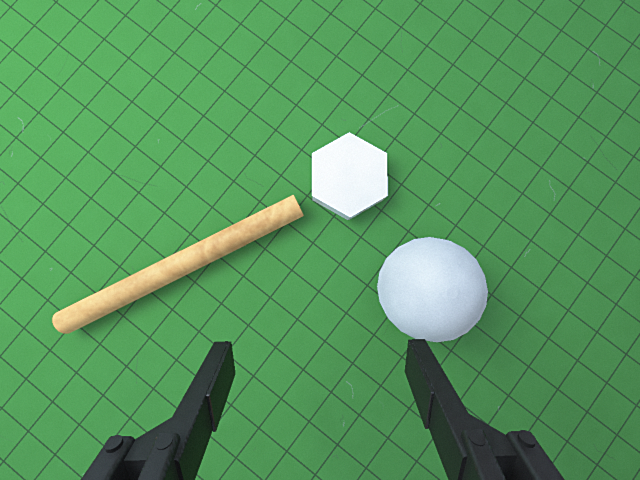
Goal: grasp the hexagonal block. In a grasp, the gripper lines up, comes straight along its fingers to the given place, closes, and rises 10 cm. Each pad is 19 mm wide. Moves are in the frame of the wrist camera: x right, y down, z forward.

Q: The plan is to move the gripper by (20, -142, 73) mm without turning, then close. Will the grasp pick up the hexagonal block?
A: No.

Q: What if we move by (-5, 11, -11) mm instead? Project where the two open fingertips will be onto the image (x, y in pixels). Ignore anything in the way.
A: (215, 392) and (402, 390)

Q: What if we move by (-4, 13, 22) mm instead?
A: (237, 365) and (386, 363)

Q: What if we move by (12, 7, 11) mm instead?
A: (264, 363) and (423, 361)

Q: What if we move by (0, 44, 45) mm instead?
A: (255, 400) and (384, 399)
